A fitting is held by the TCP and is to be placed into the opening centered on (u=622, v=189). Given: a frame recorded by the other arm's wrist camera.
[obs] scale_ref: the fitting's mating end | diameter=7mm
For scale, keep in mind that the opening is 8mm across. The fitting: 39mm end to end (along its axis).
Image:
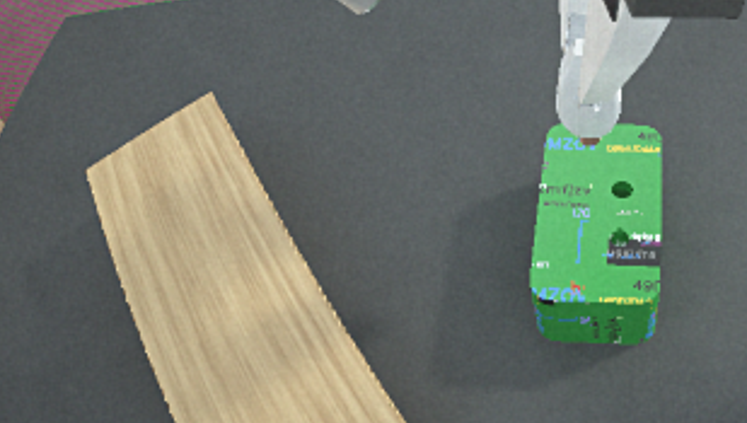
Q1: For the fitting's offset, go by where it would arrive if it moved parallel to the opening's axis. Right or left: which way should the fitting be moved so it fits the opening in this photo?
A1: right

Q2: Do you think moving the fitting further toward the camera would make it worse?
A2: Yes

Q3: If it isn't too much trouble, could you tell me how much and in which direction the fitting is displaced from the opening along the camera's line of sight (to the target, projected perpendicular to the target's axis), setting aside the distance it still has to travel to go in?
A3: 3.4 mm toward the camera

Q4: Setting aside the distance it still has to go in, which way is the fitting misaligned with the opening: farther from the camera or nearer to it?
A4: Nearer
